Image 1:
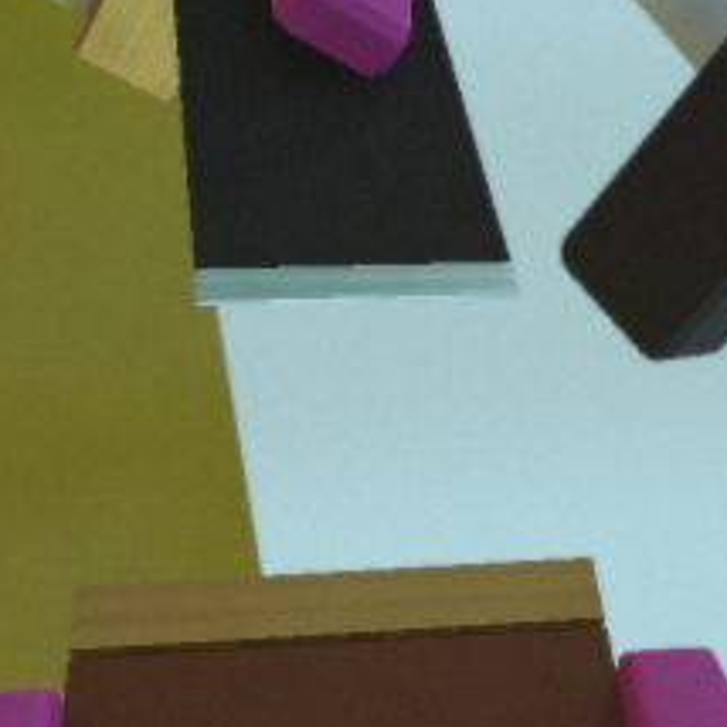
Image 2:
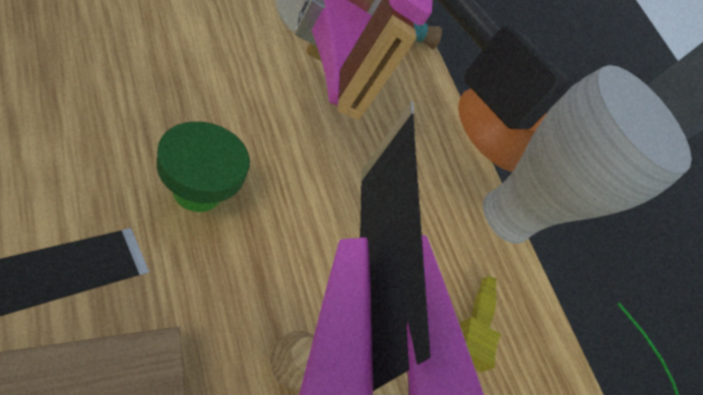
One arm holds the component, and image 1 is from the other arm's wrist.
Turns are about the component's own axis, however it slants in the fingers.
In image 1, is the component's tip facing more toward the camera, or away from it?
Toward
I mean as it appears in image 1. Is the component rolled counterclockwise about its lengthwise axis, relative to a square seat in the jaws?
Yes
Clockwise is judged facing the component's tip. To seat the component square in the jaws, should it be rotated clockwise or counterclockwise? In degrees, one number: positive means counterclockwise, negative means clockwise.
-30
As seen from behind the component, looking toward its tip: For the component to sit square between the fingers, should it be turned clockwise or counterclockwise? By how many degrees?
30 degrees counterclockwise
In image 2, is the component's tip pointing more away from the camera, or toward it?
Away
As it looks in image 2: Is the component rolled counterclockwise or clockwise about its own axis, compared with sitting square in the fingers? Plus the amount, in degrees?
30 degrees clockwise
